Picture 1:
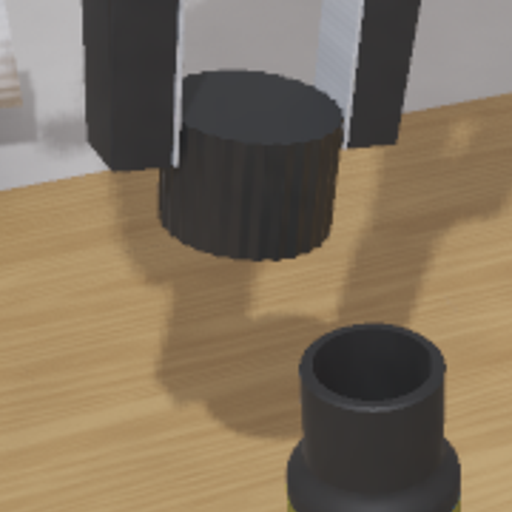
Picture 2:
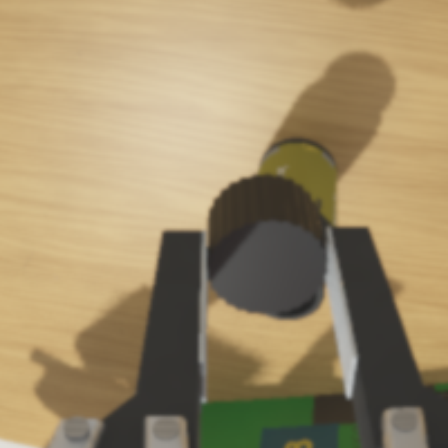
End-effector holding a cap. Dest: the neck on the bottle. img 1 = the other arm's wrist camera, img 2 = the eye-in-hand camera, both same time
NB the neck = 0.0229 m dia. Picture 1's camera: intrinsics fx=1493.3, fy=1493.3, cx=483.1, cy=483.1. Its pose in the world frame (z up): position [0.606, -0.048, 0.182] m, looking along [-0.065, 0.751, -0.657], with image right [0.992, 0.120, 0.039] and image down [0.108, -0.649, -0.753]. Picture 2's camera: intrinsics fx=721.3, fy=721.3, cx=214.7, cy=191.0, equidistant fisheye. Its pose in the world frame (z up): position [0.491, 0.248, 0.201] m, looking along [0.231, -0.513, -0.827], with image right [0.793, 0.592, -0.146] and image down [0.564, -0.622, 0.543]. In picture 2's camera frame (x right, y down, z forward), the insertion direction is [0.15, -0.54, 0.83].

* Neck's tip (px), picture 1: [372, 363]
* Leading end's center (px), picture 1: [245, 219]
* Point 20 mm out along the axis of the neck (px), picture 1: [371, 254]
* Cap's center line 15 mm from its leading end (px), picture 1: [251, 133]
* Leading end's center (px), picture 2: [263, 220]
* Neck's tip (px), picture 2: [285, 293]
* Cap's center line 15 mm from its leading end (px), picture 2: [266, 257]
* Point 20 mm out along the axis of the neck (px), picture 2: [280, 341]
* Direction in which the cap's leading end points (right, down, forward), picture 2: [0.00, -0.54, 0.84]
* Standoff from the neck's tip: 1.02 cm
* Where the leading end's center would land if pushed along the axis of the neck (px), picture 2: [266, 198]
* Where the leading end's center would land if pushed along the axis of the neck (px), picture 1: [249, 272]

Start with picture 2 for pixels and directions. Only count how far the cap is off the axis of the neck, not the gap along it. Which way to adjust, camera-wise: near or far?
Far.

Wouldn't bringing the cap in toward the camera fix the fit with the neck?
No

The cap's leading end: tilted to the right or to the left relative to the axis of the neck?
Left

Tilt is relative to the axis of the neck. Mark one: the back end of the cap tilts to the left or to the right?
right

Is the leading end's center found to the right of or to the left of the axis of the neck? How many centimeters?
Left, 0.85 cm

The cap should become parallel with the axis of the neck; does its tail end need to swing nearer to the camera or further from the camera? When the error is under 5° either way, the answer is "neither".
neither

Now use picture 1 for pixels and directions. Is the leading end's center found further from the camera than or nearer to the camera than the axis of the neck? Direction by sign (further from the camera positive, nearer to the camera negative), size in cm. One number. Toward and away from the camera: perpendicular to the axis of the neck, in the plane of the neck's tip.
2.69

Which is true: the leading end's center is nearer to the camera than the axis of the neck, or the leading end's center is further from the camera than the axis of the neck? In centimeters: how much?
Further, 2.69 cm
